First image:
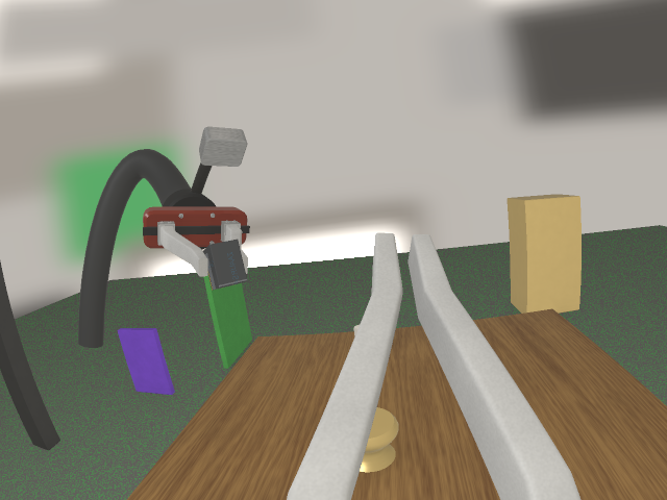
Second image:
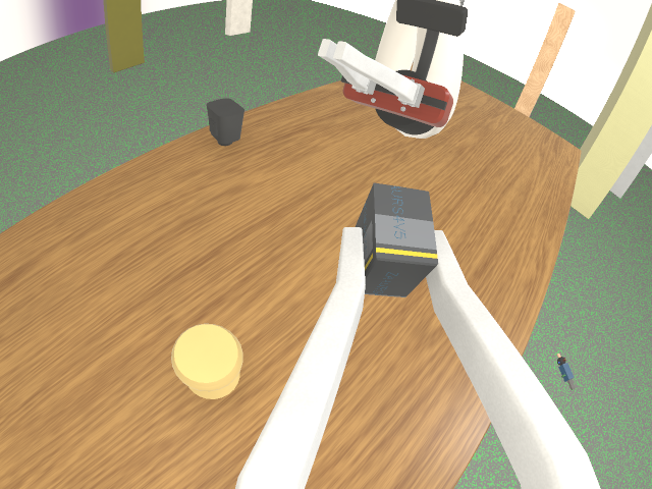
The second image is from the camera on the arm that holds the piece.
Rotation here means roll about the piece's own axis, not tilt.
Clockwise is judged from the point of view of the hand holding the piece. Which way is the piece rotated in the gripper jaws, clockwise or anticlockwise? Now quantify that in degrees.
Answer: Clockwise, 9.2°

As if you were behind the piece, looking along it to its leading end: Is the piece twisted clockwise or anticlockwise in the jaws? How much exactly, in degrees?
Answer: Clockwise, 9.2°

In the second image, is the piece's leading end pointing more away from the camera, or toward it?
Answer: Away

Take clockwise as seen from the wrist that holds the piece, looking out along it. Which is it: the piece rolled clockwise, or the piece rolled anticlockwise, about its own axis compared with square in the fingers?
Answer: Clockwise

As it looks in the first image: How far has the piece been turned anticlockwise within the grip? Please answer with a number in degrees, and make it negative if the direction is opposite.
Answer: 9.2
